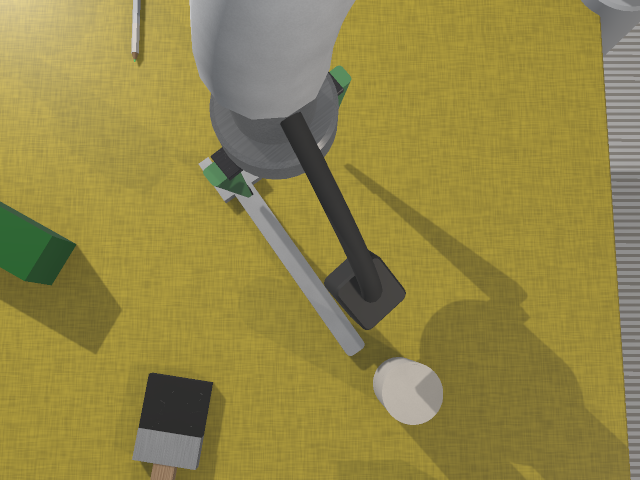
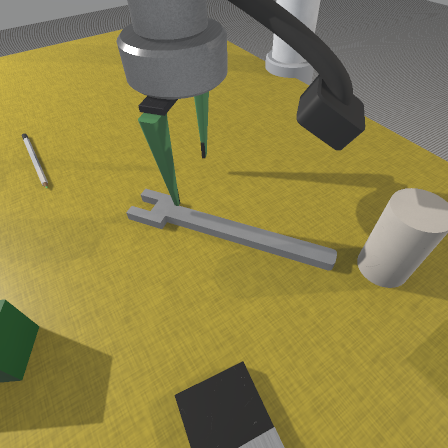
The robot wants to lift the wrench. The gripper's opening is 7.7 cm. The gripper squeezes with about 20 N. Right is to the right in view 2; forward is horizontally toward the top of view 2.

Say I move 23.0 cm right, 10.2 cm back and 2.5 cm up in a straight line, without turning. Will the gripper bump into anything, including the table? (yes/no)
yes
